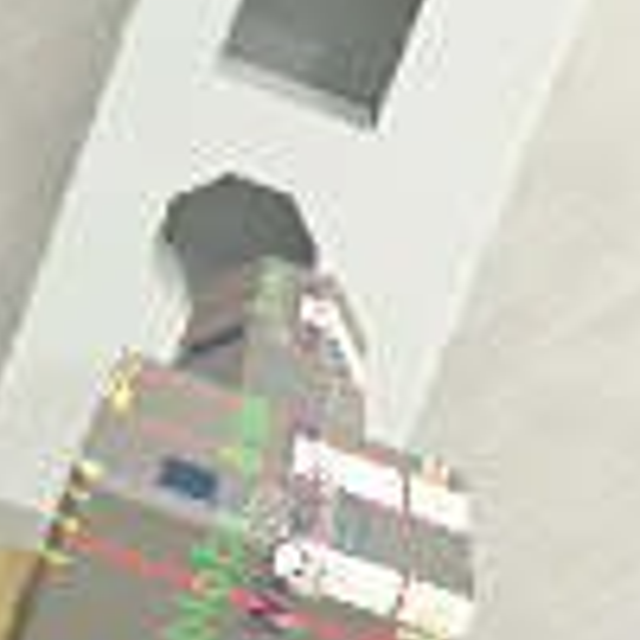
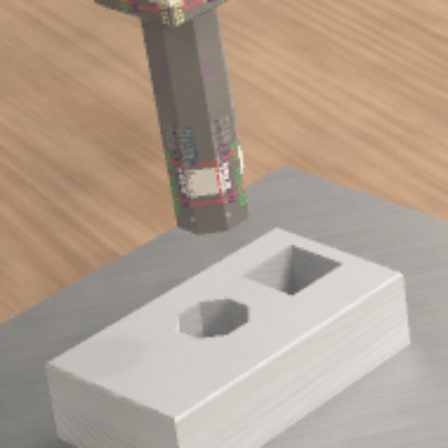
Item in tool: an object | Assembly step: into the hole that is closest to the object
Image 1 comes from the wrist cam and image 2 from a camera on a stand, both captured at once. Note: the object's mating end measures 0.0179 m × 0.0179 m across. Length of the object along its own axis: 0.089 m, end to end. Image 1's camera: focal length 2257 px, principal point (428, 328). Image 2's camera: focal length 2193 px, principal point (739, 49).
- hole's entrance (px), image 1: (233, 257)
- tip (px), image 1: (272, 346)
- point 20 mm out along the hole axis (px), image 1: (222, 294)
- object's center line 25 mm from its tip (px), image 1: (258, 419)
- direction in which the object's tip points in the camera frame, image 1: [-0.02, -0.26, 0.96]
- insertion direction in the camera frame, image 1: [-0.03, -0.23, 0.97]
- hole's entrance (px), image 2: (212, 318)
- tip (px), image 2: (213, 215)
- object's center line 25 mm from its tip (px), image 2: (199, 129)
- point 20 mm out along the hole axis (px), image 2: (203, 252)
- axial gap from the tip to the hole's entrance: 33.1 mm
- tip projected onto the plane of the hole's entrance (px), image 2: (229, 325)
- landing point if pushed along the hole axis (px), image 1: (284, 278)
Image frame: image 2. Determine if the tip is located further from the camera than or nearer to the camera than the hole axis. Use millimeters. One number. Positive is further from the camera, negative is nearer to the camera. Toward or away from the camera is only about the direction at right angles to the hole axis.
-5.0
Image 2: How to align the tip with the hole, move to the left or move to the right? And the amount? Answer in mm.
left, 3.9 mm
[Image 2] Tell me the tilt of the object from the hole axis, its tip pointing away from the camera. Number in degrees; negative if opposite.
1
